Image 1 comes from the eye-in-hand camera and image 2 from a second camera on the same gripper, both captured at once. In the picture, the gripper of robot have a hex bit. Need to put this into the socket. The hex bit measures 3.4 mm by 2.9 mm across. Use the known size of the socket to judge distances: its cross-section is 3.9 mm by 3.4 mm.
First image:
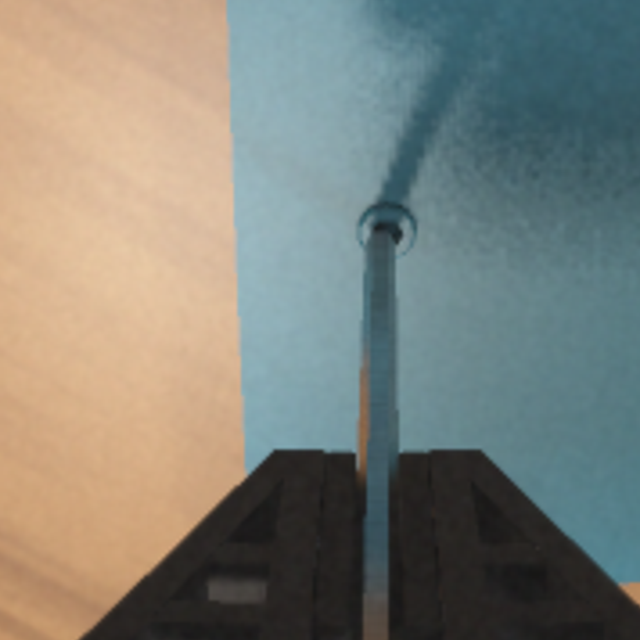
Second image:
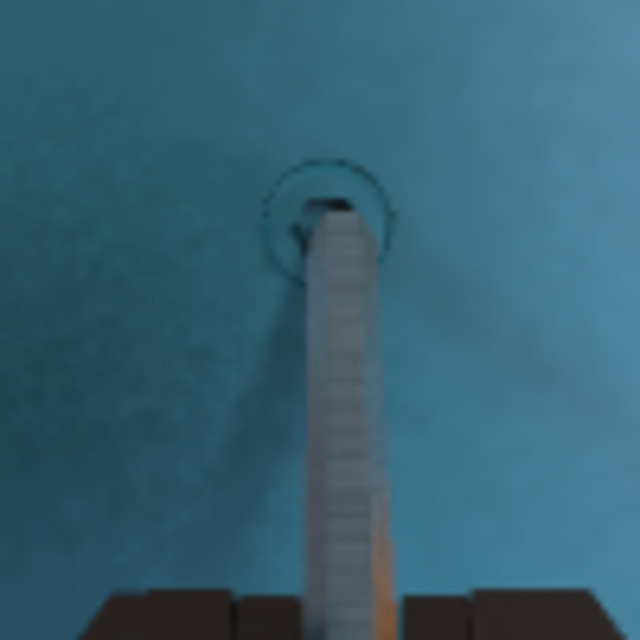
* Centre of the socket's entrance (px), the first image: (386, 234)
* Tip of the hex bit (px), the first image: (380, 242)
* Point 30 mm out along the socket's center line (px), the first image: (388, 364)
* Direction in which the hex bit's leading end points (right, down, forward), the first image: [0.01, -0.28, 0.96]
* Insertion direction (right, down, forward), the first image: [0.00, -0.33, 0.95]
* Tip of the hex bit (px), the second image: (342, 239)
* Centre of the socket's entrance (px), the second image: (327, 230)
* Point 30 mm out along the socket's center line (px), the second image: (324, 409)
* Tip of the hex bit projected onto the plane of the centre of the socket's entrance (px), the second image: (342, 229)
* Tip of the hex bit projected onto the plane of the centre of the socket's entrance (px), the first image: (380, 235)
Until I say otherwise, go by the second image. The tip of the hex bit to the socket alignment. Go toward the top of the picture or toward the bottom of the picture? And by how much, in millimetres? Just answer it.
Down, 0.1 mm
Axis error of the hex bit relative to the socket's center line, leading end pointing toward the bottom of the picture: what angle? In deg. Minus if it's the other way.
-3
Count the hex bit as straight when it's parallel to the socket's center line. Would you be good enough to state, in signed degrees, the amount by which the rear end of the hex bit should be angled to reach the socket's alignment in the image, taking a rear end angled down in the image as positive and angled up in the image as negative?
-3°
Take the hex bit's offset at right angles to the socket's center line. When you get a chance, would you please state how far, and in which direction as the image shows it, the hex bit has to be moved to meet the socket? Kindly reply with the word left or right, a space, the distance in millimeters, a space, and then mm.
left 0.7 mm
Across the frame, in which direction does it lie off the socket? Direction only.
right
